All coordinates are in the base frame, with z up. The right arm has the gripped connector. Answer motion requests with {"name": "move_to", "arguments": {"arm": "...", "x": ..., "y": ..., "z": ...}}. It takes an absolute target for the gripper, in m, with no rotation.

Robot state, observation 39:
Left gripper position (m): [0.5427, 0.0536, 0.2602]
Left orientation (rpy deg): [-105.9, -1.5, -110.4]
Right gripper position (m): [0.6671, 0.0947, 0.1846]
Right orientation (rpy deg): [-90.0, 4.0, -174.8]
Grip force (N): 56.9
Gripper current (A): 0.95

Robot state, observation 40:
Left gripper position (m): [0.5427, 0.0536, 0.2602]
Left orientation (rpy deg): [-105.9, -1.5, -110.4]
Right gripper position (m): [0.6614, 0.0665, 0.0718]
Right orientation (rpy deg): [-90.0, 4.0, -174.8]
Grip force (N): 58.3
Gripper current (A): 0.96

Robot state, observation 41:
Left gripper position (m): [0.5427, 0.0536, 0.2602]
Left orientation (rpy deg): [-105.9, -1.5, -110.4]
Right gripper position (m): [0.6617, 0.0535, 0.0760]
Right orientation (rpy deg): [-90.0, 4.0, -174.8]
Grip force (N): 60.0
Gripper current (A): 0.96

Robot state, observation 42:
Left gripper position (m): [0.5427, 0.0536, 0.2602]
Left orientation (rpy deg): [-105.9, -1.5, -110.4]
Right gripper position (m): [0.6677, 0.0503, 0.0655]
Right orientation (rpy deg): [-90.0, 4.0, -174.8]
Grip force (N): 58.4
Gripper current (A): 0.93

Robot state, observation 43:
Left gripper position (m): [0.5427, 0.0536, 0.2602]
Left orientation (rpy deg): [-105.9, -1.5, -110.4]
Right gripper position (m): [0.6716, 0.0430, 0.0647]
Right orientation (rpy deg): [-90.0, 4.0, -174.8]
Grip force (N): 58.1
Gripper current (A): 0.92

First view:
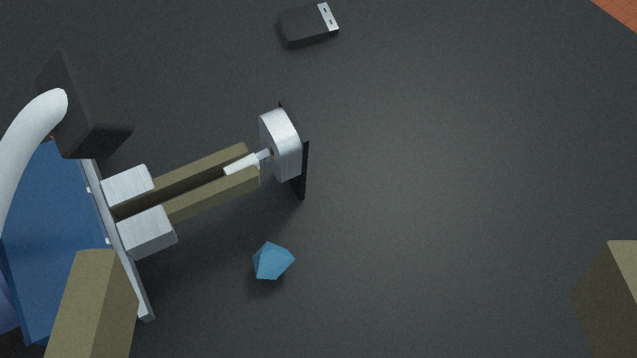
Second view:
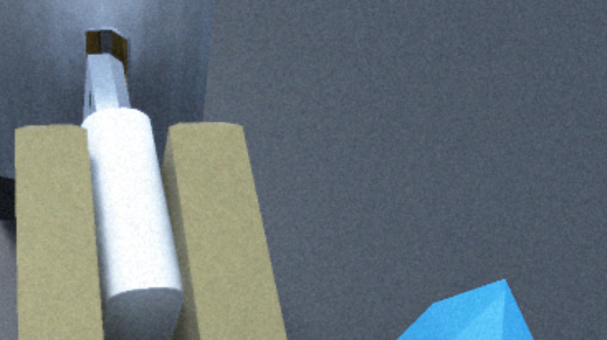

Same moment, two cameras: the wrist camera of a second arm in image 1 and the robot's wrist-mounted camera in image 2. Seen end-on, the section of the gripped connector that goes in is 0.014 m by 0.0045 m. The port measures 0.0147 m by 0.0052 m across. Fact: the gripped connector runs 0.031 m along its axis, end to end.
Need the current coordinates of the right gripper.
[0.6716, 0.0430, 0.0647]
